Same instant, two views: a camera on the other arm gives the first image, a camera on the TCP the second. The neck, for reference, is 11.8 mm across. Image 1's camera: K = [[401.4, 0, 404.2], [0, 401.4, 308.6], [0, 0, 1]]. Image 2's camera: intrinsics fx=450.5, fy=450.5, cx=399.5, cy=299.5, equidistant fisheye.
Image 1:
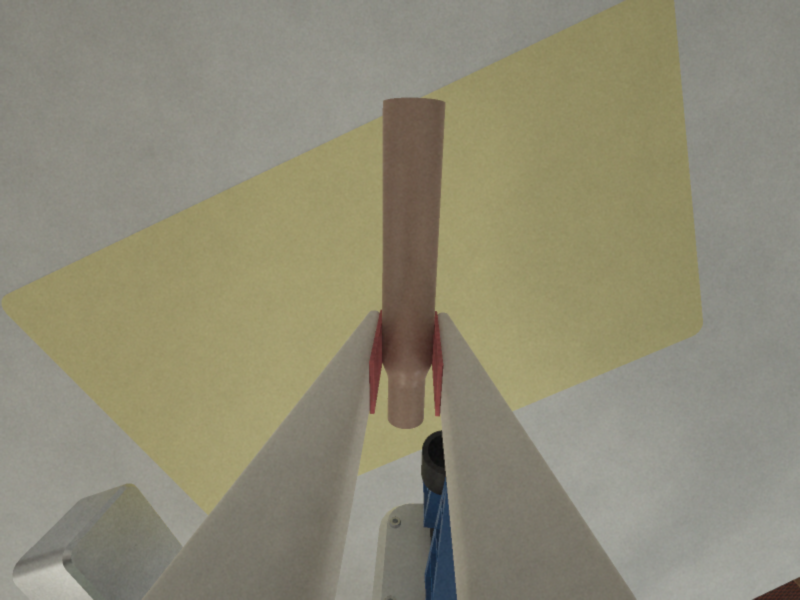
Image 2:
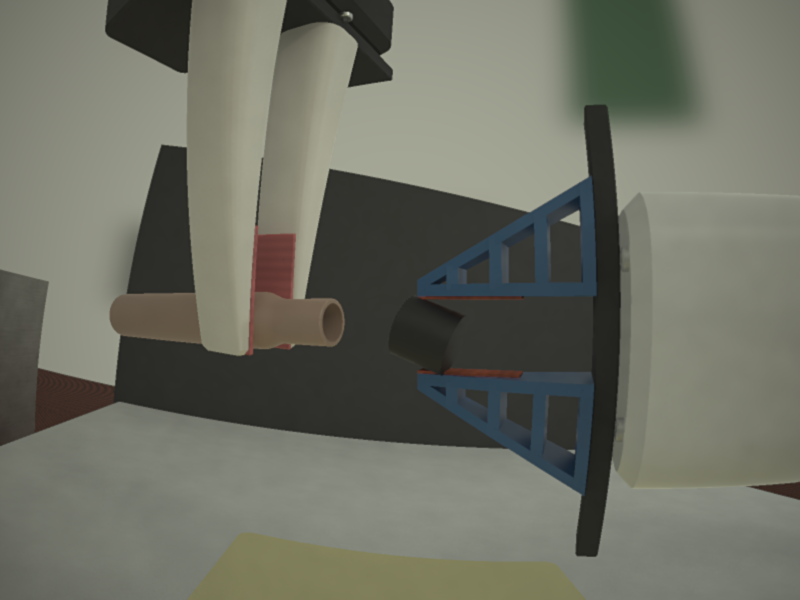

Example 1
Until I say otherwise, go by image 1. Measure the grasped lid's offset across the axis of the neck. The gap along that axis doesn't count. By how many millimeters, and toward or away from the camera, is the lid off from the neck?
2 mm away from the camera.

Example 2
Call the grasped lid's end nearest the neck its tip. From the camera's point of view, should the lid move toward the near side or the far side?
Toward the near side.

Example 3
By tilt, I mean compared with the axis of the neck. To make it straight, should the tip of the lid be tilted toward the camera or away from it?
The tip should be tilted 20.4° away from the camera.

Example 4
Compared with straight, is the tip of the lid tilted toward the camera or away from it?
The tip is tilted 20.4° toward the camera.

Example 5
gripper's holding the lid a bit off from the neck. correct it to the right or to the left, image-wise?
to the left
